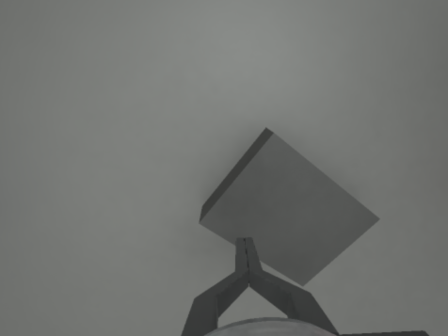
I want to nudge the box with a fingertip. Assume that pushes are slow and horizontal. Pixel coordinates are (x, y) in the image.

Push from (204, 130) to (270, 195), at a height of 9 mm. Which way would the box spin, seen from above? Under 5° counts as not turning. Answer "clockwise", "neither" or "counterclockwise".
neither
